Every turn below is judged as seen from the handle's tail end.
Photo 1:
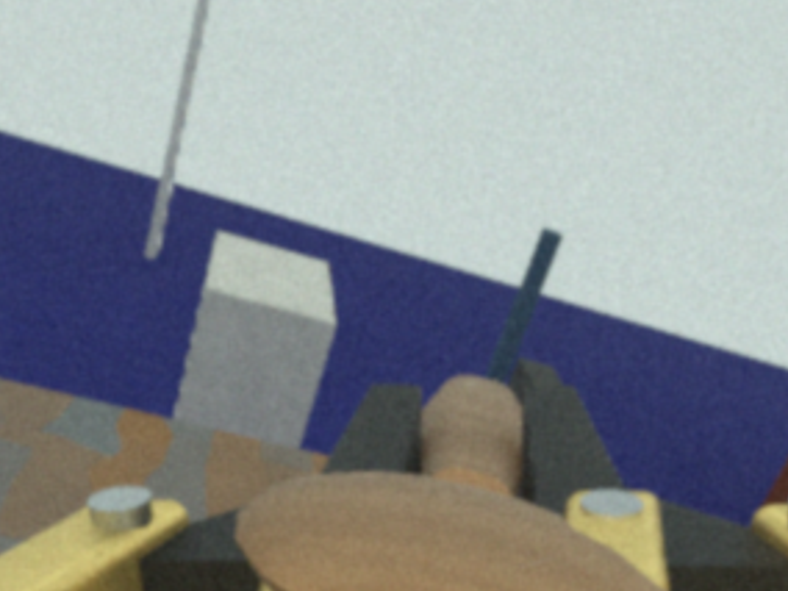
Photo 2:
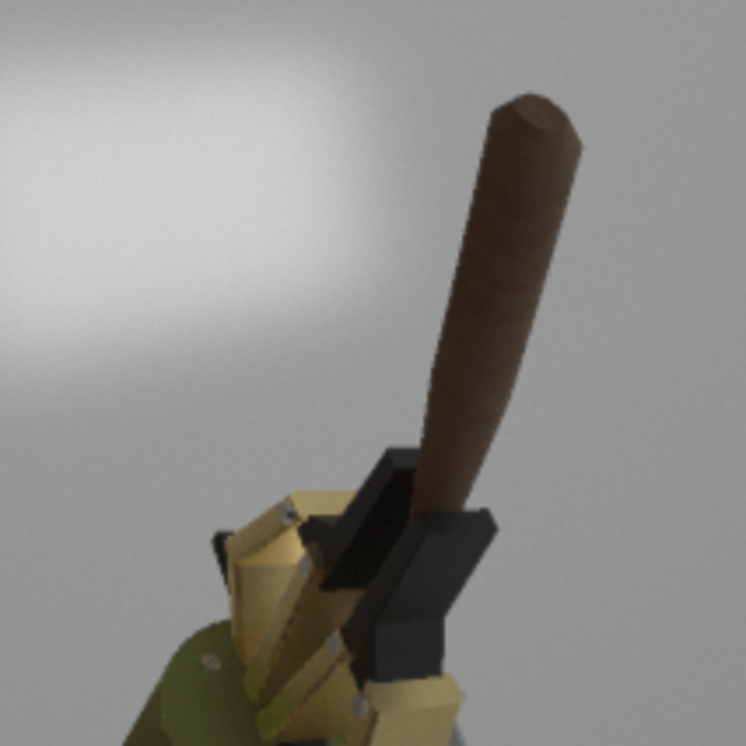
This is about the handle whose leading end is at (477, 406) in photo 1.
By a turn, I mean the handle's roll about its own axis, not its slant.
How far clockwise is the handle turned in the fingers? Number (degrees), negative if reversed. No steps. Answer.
14
